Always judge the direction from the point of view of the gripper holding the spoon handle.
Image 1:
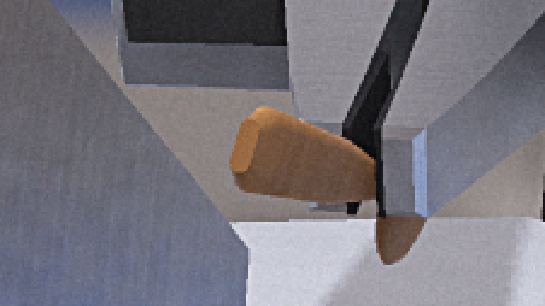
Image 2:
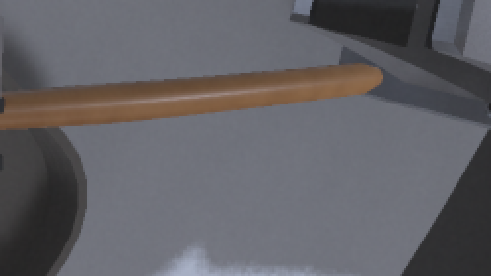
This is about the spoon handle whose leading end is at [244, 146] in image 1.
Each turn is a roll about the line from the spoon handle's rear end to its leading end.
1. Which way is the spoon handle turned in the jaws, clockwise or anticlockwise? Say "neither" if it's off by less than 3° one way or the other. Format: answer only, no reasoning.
Anticlockwise
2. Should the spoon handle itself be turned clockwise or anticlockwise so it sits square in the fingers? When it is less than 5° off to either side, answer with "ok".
Clockwise
